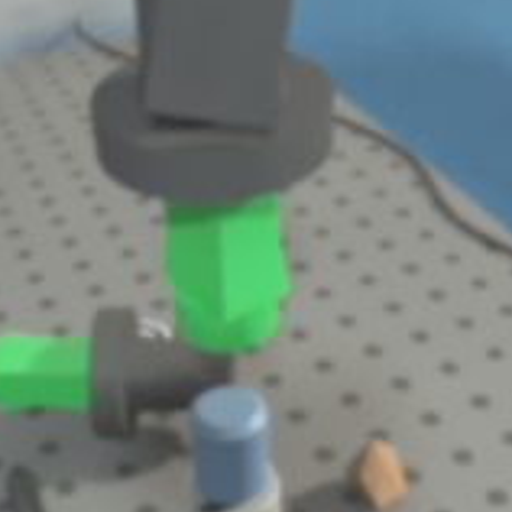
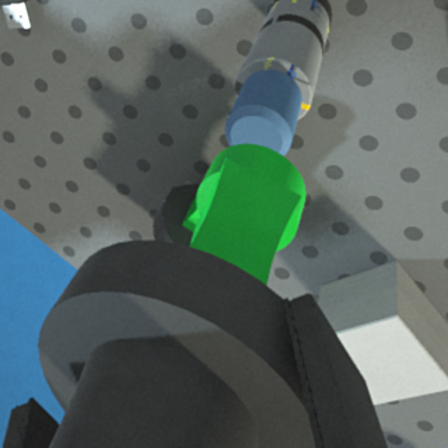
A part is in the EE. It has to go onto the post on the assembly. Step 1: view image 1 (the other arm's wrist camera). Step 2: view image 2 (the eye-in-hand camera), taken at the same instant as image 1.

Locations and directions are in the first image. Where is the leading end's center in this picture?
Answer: (225, 318)
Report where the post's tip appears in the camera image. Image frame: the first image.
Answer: (227, 406)
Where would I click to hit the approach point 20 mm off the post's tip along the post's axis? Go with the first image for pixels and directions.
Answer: (224, 333)
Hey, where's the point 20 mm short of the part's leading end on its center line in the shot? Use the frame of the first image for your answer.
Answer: (221, 240)
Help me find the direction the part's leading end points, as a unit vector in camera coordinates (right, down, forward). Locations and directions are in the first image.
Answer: [0.05, 0.73, 0.69]
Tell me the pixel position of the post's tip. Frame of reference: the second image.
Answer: (256, 138)
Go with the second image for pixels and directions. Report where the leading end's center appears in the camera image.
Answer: (256, 184)
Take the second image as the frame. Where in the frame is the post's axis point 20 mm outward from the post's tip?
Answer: (238, 187)
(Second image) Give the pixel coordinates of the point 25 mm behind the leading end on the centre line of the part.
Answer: (223, 267)
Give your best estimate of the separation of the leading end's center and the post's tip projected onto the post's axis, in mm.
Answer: 20.5 mm
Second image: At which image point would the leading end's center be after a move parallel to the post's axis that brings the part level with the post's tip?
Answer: (272, 133)
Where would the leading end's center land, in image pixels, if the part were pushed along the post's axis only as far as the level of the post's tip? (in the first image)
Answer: (229, 392)
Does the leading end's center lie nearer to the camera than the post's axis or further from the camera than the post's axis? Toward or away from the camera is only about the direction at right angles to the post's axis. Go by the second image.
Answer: Nearer
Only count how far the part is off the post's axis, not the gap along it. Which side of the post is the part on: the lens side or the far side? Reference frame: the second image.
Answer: the lens side
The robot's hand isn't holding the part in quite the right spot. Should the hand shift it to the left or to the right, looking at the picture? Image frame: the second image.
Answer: It should shift it to the left.
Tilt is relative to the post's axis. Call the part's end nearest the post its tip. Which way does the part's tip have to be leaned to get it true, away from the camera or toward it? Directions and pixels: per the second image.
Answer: Away
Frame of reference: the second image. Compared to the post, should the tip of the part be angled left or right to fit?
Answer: Left.
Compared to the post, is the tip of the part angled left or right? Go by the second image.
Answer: Right.
